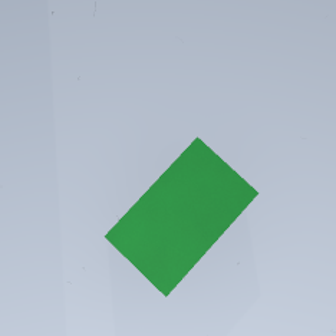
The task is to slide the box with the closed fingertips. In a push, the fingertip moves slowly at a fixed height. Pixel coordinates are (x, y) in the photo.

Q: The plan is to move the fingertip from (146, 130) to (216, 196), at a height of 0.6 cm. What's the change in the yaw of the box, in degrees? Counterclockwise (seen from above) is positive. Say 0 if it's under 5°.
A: -39
